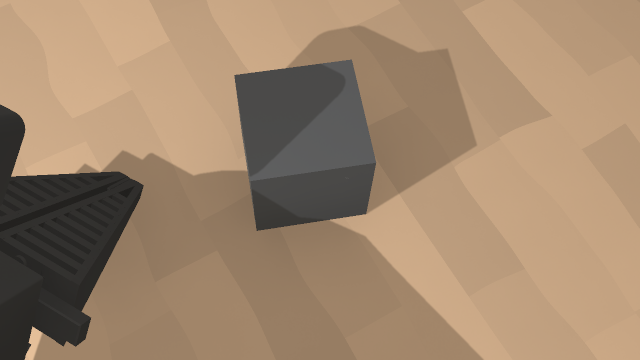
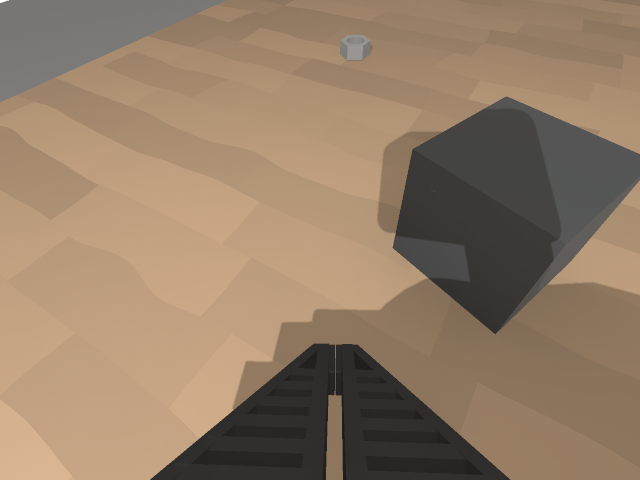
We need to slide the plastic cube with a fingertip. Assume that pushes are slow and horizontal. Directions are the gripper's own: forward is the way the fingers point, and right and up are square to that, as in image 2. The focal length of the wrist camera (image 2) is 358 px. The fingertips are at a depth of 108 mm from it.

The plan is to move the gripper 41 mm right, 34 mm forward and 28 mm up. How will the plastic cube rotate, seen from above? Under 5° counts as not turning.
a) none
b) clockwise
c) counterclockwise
b

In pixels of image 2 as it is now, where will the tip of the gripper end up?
[446, 242]

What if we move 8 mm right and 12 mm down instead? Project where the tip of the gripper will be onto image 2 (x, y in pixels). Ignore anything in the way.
[362, 392]

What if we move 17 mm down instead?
[335, 404]

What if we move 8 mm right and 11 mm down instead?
[360, 387]

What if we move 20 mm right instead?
[403, 356]
